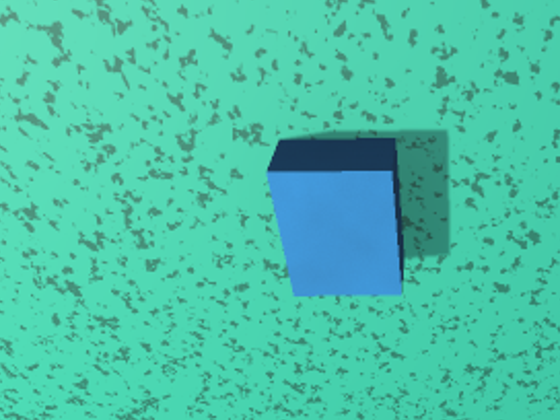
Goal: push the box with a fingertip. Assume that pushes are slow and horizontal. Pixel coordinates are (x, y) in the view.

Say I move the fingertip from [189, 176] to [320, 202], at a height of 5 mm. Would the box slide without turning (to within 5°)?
Yes.
